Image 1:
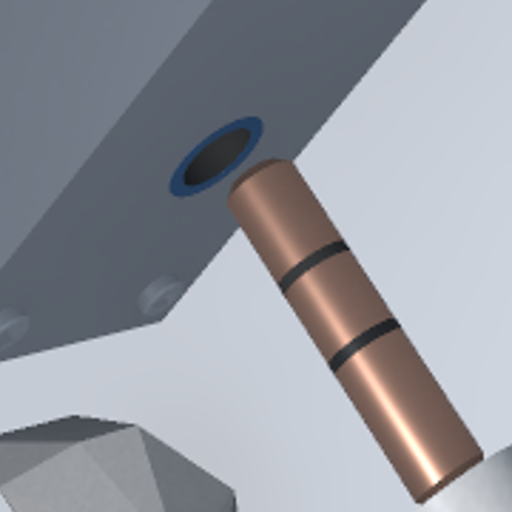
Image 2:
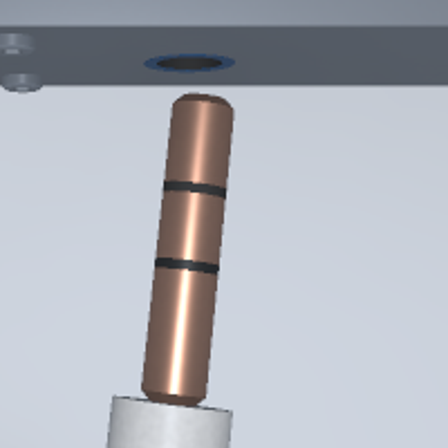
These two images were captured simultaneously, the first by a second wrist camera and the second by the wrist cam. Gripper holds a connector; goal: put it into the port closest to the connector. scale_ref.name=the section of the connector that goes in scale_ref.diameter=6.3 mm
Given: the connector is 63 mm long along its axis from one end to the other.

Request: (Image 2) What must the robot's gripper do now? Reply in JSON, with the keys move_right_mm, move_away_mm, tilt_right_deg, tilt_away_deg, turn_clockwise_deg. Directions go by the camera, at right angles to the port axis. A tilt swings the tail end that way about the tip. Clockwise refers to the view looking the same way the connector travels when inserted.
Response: {"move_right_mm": -1.5, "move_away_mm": -0.4, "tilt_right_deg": 7, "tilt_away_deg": 0, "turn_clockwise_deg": 0}
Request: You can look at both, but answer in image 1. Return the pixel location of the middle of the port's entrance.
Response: x=216, y=156
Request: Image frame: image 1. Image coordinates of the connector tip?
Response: x=254, y=174
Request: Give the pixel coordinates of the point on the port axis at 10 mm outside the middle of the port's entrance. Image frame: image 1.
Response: x=289, y=245
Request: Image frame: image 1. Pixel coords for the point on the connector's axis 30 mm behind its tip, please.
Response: x=457, y=488
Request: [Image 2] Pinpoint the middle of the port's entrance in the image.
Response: x=189, y=63
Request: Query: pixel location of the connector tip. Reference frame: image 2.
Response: x=204, y=97
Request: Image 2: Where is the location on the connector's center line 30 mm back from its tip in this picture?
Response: x=172, y=403
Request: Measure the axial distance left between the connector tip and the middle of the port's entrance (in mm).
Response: 3.5 mm
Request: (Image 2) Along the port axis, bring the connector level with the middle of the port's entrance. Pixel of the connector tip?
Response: x=203, y=63
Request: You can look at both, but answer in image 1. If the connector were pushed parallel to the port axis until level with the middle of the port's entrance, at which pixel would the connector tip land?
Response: x=229, y=144
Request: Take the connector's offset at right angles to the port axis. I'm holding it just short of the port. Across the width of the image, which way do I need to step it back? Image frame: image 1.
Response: To the left.
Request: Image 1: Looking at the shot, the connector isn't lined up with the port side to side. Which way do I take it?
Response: Left
